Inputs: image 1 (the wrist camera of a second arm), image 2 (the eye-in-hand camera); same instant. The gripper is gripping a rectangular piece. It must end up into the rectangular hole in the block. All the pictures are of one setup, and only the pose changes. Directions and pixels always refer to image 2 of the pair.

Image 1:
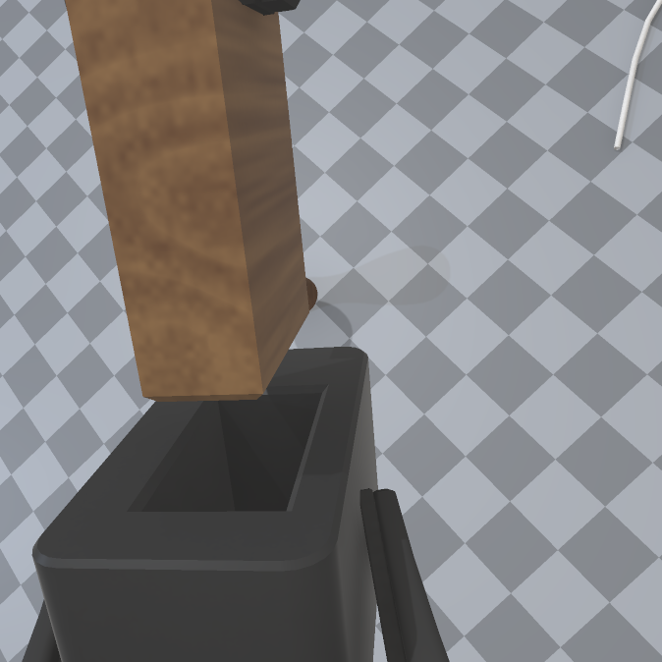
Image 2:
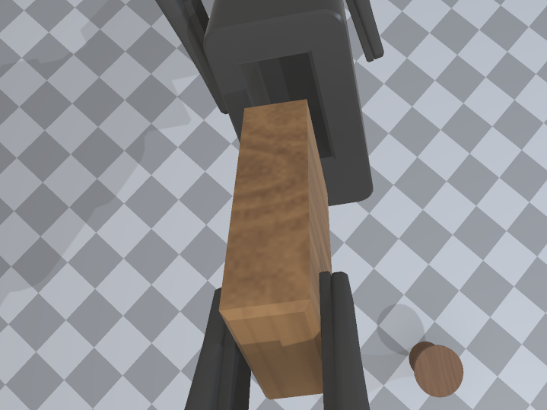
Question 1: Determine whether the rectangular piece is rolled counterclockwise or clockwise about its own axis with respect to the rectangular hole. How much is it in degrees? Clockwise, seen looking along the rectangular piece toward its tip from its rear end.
Clockwise, 2°
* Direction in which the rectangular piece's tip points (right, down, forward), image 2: [-0.05, -0.67, 0.74]

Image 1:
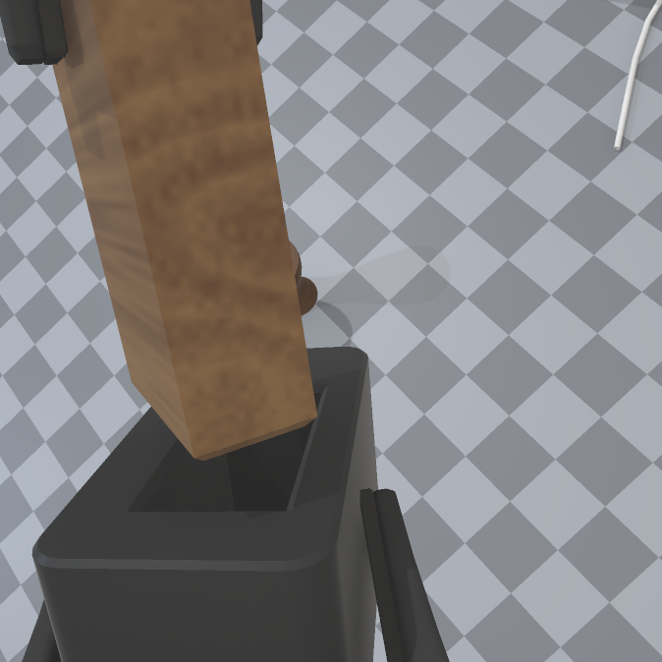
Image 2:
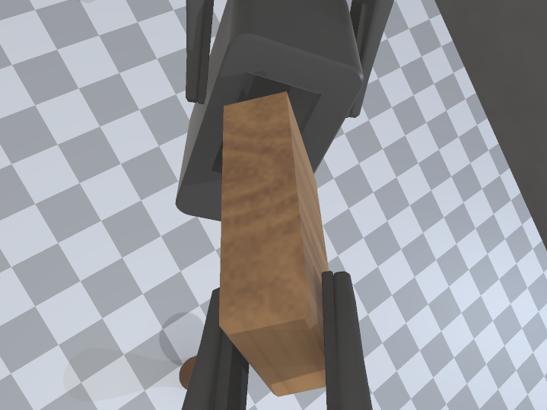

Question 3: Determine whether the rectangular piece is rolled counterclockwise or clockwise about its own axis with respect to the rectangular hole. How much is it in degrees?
Counterclockwise, 34°
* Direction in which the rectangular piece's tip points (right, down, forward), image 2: [-0.13, -0.72, 0.68]

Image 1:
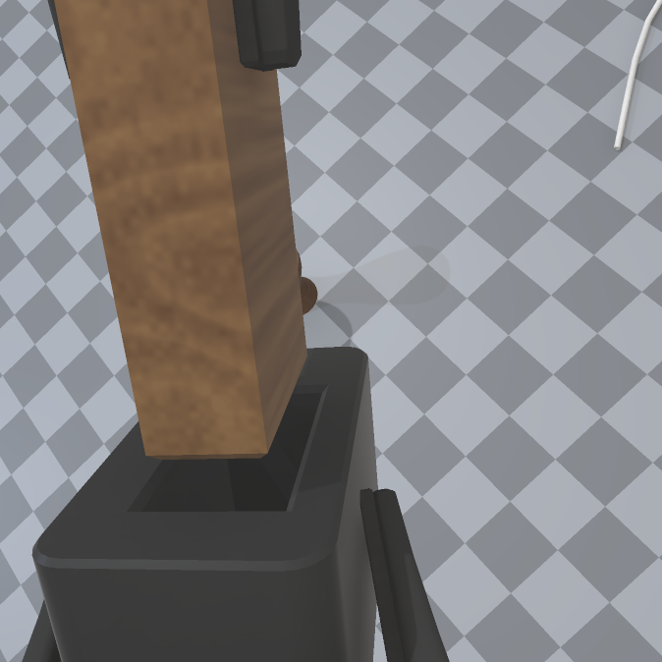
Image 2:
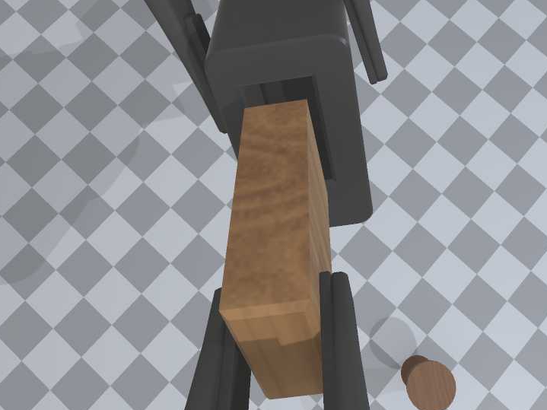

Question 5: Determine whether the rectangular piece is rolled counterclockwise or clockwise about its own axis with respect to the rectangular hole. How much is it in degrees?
0°
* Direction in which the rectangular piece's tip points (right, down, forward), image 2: [-0.05, -0.67, 0.74]
